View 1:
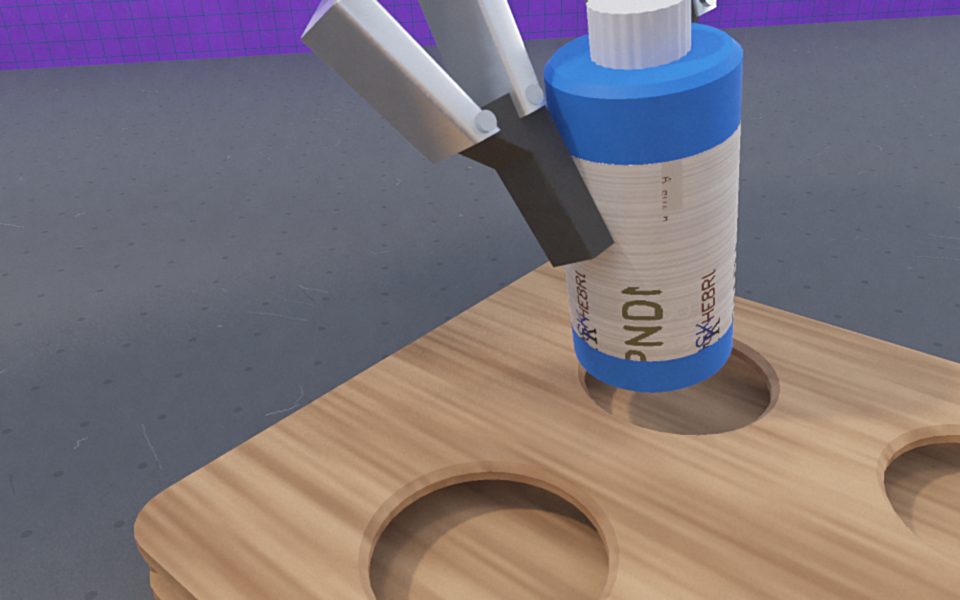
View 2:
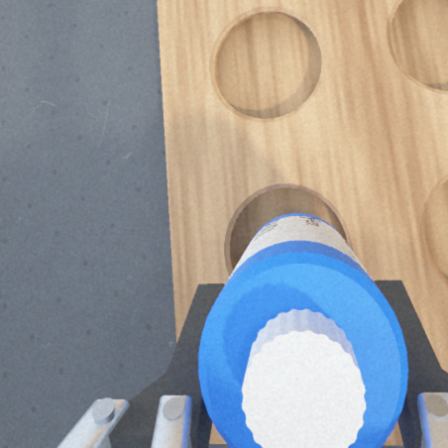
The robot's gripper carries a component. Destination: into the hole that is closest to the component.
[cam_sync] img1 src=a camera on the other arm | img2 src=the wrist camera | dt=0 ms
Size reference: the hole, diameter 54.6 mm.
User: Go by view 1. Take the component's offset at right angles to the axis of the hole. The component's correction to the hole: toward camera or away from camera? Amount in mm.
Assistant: Away from camera, 3.5 mm.

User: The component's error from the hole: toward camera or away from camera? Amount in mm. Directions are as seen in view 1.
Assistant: Toward camera, 3.5 mm.

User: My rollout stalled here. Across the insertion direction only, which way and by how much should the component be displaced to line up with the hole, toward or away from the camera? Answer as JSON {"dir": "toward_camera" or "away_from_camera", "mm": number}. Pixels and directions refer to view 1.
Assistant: {"dir": "away_from_camera", "mm": 3.5}

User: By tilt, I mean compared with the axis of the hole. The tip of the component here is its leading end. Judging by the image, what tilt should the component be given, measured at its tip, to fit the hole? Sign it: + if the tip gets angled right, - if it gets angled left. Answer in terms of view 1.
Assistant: -5.0°

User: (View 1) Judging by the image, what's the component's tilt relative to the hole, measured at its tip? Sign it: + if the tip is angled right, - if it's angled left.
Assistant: 5.0°

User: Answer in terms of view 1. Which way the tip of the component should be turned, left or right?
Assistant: It should be turned to the left.

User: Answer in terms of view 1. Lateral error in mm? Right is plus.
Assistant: -7.8 mm

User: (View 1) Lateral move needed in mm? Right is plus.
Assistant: 7.8 mm

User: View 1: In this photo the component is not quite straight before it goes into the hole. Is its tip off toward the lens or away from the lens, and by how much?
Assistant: Away from the lens, 8.2°

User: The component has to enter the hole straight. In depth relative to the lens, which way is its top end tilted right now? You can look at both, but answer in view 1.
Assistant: Toward the lens

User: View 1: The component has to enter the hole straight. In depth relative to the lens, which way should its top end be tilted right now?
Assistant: Away from the lens
